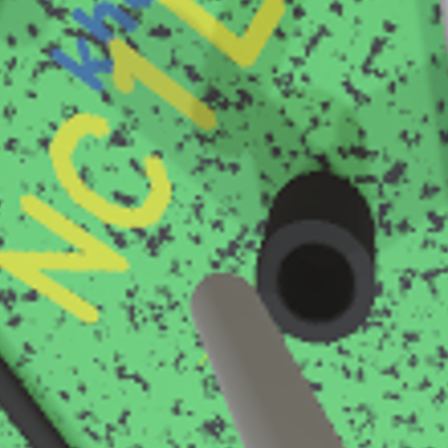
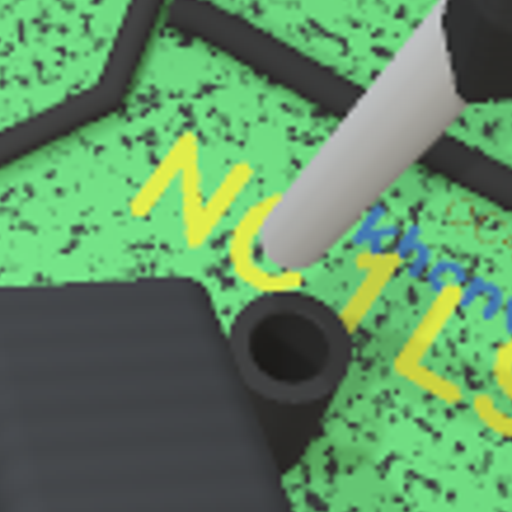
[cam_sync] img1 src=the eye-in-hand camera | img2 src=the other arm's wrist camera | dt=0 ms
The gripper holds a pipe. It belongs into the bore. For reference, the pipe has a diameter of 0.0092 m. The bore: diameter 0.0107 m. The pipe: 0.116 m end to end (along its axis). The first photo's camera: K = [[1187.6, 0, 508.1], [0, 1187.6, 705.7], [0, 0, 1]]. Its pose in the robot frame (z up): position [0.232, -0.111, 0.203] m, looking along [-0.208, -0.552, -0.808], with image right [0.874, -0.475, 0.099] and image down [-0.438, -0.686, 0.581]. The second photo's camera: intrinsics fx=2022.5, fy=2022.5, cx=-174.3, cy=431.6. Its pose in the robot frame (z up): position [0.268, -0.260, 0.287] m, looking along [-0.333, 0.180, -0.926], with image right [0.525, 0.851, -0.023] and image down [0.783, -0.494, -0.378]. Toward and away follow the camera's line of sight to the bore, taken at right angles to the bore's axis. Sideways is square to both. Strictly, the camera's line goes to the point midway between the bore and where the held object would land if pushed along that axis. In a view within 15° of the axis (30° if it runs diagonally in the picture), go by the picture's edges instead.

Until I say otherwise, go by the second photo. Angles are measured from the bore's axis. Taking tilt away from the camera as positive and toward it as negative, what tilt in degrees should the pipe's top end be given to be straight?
+12°
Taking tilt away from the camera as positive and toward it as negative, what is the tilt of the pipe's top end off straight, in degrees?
-12°
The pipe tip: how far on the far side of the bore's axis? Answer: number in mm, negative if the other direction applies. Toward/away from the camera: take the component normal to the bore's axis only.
10
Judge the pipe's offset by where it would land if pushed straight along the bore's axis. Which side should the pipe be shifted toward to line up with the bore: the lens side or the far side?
the lens side
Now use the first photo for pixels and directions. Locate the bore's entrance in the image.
[315, 283]
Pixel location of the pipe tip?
[225, 307]
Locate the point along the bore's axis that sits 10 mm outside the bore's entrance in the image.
[313, 305]
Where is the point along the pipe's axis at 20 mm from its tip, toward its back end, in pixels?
[248, 355]
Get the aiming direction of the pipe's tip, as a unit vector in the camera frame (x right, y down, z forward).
[-0.32, -0.55, 0.77]
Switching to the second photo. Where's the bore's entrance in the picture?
[290, 346]
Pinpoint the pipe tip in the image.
[293, 236]
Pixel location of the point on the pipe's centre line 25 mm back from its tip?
[338, 185]
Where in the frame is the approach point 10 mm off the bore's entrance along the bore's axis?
[304, 314]
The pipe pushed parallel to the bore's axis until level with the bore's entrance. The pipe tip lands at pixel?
[279, 271]
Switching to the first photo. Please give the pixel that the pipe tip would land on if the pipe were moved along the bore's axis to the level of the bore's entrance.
[232, 284]
